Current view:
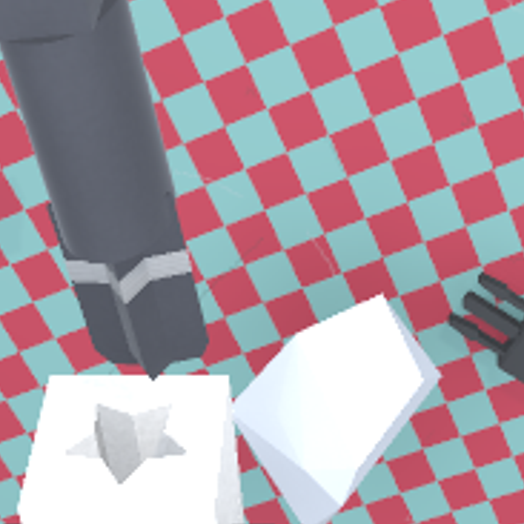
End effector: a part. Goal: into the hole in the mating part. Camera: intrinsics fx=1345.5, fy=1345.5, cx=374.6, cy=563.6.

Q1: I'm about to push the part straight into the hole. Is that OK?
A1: No. Tilt the part's back end 6 degrees to the right, pivoting on its tip. Move the part 5 mm to the left and 6 mm nearer to the camera. Then push it straight in.

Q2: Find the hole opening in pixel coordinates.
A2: (128,439)

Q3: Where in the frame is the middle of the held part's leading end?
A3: (158,350)

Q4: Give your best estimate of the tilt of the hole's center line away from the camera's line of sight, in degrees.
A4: 48

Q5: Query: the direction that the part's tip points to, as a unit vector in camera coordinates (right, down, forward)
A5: [0.11, 0.66, 0.74]

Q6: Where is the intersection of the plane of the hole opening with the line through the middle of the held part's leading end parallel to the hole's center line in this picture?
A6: (166,398)

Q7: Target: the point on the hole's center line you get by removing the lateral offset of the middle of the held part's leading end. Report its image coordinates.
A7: (119,391)
